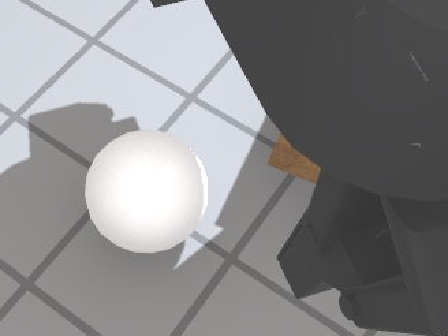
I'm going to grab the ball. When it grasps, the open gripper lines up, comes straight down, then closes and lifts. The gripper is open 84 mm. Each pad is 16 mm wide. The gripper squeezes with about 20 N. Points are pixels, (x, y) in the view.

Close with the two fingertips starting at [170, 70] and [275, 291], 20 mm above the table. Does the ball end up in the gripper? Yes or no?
No
